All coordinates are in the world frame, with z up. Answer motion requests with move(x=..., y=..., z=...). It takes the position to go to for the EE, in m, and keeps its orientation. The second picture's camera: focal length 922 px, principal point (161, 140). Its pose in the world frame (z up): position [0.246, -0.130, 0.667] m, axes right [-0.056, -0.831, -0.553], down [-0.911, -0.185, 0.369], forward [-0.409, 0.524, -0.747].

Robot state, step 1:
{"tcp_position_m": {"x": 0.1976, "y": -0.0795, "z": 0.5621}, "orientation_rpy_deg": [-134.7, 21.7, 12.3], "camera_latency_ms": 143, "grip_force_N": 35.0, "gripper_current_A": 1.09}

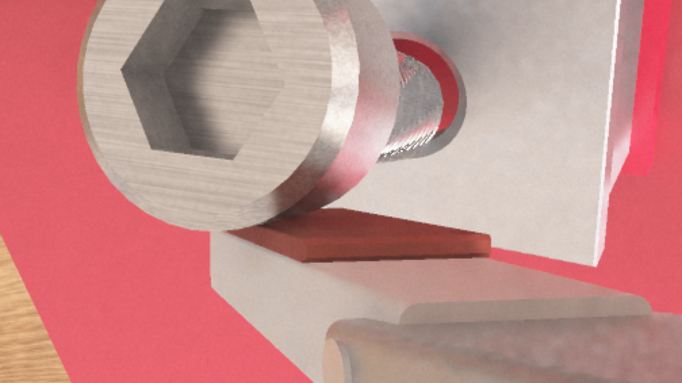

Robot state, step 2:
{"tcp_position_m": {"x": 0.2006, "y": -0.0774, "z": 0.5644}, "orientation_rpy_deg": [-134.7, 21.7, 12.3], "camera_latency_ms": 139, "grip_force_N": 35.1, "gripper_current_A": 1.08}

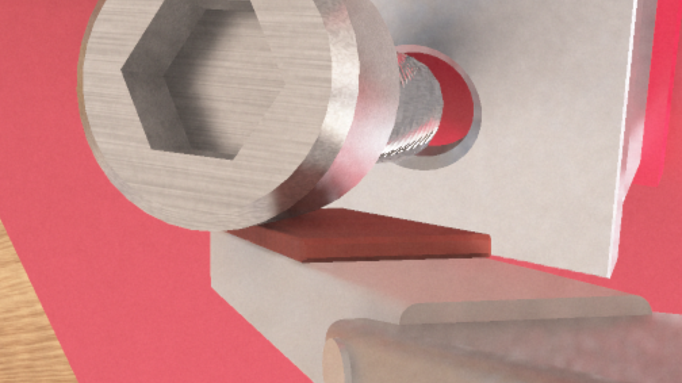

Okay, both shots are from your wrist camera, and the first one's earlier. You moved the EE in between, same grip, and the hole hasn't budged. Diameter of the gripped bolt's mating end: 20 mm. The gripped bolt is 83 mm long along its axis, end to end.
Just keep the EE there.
move(x=0.2006, y=-0.0774, z=0.5644)

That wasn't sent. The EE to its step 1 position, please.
move(x=0.1976, y=-0.0795, z=0.5621)
